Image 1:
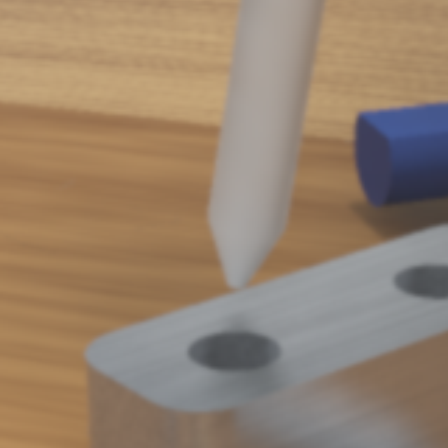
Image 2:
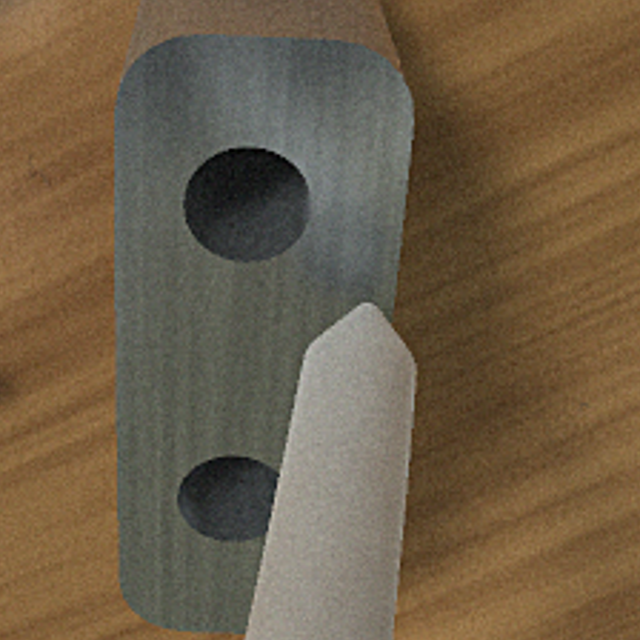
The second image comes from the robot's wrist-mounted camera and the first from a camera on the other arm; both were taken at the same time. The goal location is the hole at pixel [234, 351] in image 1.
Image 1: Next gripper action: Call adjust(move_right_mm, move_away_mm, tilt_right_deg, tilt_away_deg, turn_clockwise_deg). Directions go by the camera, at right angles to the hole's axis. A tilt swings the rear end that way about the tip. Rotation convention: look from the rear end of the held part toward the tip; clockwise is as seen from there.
adjust(-0.3, -15.6, -9, 5, 0)
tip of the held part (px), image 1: x=236, y=283
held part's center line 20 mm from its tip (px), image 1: x=259, y=147
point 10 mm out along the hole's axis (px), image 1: x=234, y=279
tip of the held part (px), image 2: x=367, y=314
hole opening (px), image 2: x=247, y=205
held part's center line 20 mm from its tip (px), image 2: x=348, y=446
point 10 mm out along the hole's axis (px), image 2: x=247, y=255
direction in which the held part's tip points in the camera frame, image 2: [0.16, -0.51, 0.84]
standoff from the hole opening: 2.7 mm
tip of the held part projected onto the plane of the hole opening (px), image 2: x=365, y=300
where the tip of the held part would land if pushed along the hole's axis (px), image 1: x=236, y=302
